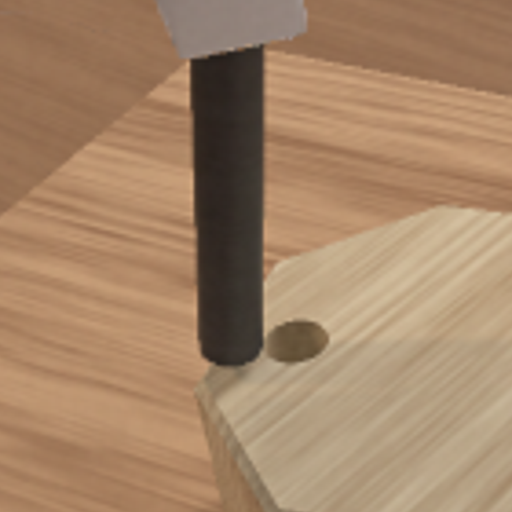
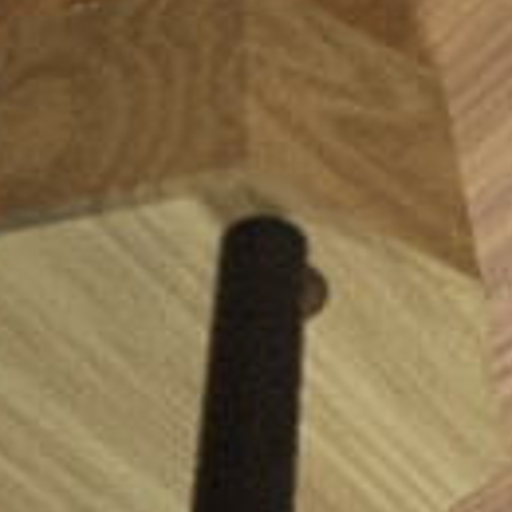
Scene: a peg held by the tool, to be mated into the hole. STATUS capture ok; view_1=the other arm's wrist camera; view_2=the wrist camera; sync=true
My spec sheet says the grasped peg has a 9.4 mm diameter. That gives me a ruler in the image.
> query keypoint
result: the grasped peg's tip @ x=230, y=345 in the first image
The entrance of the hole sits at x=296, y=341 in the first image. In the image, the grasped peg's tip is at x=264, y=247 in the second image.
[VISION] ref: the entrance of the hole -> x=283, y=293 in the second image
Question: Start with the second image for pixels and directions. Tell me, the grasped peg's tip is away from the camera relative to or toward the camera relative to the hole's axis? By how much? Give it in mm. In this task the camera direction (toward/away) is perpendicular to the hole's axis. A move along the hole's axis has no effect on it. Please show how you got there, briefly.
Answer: The second image: tip at x=264, y=247, hole at x=283, y=293
The first image: tip at x=230, y=345, hole at x=296, y=341
Let g be the gap along the axis, d the offset away from the second image's camera, and s the offset to the right in the second image
s ≈ -2.0 mm
In the second image it looks -4.8 mm out along the axis: 0.66 g + 0.75 d + 0.01 s = -4.8
In the first image it looks -9.5 mm across the axis (right is positive): 1.0 d - 0.08 s = -9.5
Solving: g = 3.7 mm, d = -9.7 mm
Answer: toward, 9.7 mm

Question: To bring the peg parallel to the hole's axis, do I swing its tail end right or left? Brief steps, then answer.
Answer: Tip at x=264, y=247
30 mm back along its center line: x=243, y=497
If it were straight, that would be at x=266, y=469
The difference has a component of 24.6 px left
At about 11.41 px/mm, that's 24.6 / 11.41 = 2.2 mm
Its tail end leans asin(2.2 / 30) = 4° that way, so its tip points right
Answer: right

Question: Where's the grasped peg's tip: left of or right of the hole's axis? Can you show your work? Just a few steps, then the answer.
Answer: Tip at x=264, y=247, hole at x=283, y=293
Gap along the axis ≈ 3.6 mm
Pushed straight in, it lands at x=263, y=224
Its miss has a component of 18.1 px left
Scale that way ≈ 9.3 px/mm
Offset = 18.1 / 9.3 = 1.9 mm
Answer: left

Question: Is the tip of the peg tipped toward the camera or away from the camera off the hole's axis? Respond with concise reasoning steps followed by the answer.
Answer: If it were straight, the peg would be seen about 39° from end-on
It's seen about 48° from end-on
Its tail end leans 48 - 39 = 9° away from the camera, so its tip points toward the camera
Answer: toward

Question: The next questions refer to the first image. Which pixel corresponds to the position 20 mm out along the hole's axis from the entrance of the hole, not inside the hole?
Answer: x=277, y=234

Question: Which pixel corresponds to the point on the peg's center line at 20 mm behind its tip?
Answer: x=229, y=238

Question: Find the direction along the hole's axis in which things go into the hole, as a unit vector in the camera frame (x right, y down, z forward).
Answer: [0.06, 0.77, 0.63]

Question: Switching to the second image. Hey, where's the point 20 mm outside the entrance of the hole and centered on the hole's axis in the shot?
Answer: x=287, y=427

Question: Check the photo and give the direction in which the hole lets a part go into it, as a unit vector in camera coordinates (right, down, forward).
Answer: [0.02, -0.73, 0.69]

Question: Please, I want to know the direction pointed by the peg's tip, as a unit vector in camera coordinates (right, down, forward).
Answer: [0.09, -0.82, 0.57]

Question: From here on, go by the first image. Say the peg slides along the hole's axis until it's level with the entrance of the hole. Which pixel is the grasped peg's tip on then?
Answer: x=234, y=364

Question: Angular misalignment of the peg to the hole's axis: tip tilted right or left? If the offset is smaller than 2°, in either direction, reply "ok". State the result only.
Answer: left

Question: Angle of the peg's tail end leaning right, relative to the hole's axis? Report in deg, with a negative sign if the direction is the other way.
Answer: 8

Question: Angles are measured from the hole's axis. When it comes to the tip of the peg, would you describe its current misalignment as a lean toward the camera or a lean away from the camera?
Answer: Away

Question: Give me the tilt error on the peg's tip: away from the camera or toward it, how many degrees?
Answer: Away from the camera, 4°
